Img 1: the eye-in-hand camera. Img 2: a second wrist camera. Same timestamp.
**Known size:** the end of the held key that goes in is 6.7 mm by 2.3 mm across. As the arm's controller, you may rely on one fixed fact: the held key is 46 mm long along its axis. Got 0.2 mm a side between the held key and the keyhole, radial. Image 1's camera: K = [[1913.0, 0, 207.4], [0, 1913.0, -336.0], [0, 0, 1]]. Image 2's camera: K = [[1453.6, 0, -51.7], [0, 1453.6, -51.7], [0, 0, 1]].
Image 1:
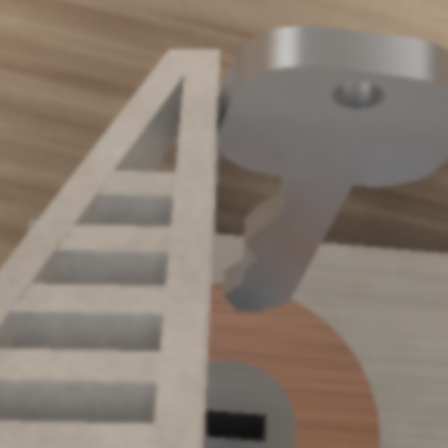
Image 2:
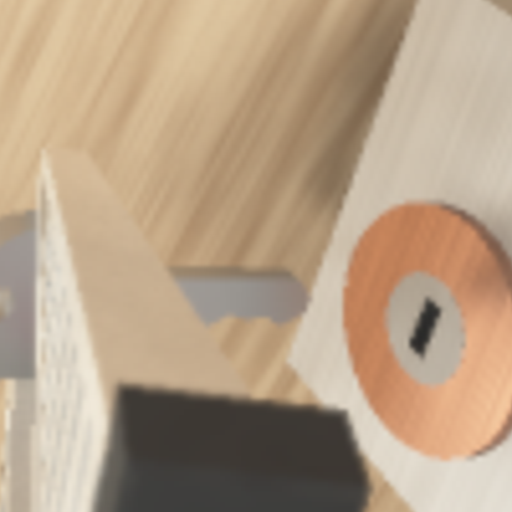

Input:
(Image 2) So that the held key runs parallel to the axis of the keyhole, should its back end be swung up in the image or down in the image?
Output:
Down
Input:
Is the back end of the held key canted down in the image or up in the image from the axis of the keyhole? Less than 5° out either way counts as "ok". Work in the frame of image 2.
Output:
ok
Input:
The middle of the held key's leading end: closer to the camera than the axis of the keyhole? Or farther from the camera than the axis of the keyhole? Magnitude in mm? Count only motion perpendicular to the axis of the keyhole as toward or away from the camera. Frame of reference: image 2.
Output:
4.6 mm farther
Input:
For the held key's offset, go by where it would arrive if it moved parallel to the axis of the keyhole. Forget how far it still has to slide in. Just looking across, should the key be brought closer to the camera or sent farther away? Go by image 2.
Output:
closer
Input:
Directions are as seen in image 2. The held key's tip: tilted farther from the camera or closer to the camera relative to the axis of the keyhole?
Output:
Farther
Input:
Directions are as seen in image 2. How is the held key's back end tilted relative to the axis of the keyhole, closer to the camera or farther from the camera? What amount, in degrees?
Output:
7° closer
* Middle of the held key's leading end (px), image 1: (246, 298)
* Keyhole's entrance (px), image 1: (229, 425)
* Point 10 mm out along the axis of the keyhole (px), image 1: (238, 379)
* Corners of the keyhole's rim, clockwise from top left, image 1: (193, 408), (266, 414), (265, 442), (191, 436)
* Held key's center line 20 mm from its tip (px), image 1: (293, 205)
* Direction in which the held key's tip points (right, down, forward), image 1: [-0.18, 0.64, 0.75]
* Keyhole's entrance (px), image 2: (424, 328)
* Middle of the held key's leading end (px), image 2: (302, 299)
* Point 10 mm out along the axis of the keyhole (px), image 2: (355, 333)
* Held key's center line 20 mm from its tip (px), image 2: (166, 298)
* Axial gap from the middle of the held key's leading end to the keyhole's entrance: 13.3 mm
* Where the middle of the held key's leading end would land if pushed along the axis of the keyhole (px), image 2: (393, 294)
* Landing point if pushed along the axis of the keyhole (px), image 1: (235, 363)
